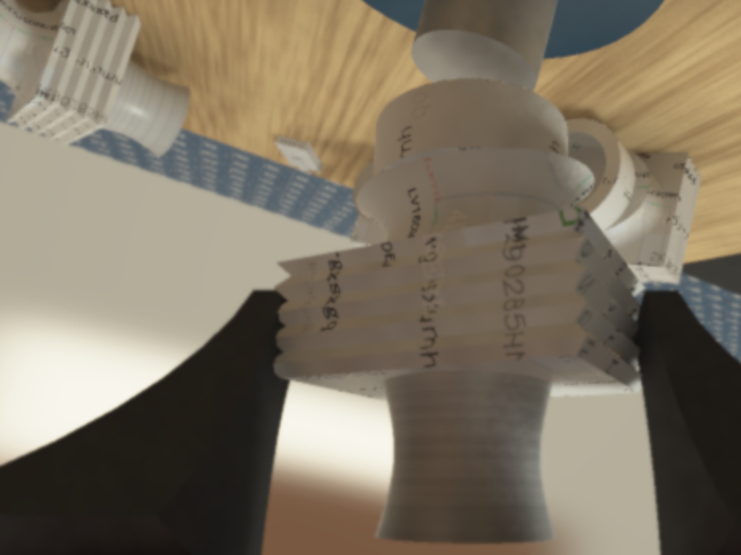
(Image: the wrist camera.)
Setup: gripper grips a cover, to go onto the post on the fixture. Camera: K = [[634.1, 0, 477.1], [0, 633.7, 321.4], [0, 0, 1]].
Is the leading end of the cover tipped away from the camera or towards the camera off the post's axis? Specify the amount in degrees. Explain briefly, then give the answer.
If it were straight, the cover would be seen about 67° from end-on
It's seen about 59° from end-on
Its rear end leans 67 - 59 = 8° towards the camera, so its leading end points away from the camera
=> Away, 8°

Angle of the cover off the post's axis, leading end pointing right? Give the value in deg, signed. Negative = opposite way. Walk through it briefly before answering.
Leading end at (471, 136)
50 mm back along its center line: (467, 386)
If it were straight, that would be at (406, 381)
The difference has a component of 58.1 px right
At about 5.44 px/mm, that's 58.1 / 5.44 = 10.7 mm
Its rear end leans asin(10.7 / 50) = 12° that way, so its leading end points left
=> -12

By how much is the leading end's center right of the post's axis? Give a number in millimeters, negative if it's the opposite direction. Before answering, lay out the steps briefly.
Leading end at (471, 136), post at (473, 70)
Gap along the axis ≈ 13.6 mm
Pushed straight on, it lands at (488, 74)
Its miss has a component of 15.1 px right
Scale that way ≈ 4.99 px/mm
Offset = 15.1 / 4.99 = 3.0 mm
=> +3.0

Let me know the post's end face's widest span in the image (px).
129 px

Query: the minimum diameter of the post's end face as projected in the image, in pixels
65 px
